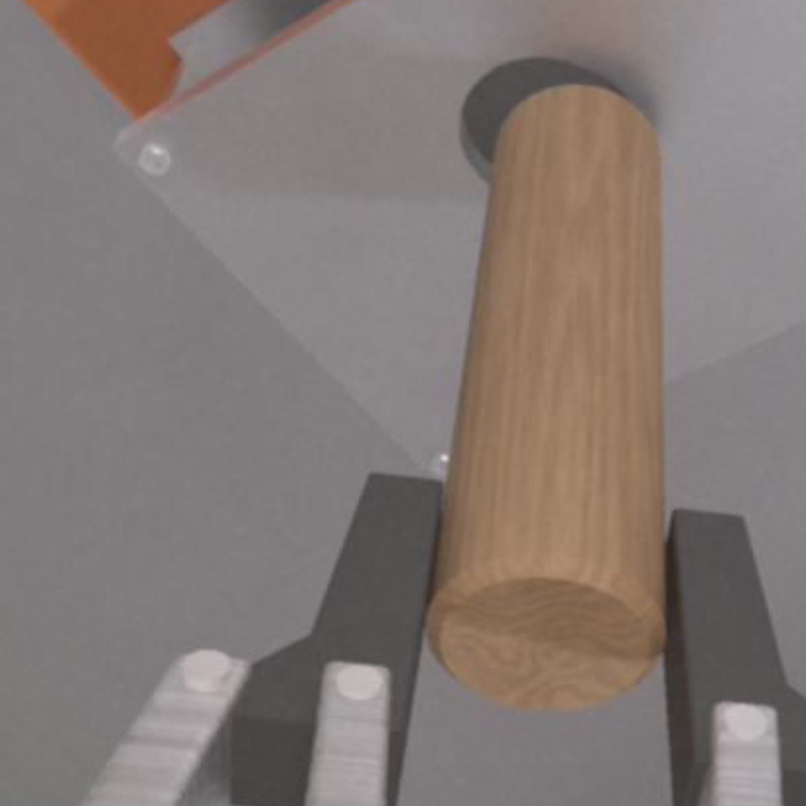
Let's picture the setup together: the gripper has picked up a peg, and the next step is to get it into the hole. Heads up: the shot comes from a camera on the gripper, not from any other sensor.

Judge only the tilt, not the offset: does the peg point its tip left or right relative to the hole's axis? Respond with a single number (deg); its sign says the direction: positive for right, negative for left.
0.0

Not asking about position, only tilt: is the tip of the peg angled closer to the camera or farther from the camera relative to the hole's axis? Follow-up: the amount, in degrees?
0.0°

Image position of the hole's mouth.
[542, 133]

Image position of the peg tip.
[578, 153]

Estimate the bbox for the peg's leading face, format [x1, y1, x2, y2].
[507, 89, 649, 212]

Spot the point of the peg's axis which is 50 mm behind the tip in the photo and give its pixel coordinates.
[566, 325]

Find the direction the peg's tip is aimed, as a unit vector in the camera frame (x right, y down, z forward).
[0.00, -0.68, 0.73]

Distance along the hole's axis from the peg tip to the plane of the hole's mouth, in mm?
4.7 mm

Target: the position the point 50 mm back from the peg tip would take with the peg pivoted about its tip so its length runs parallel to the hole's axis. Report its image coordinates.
[566, 325]
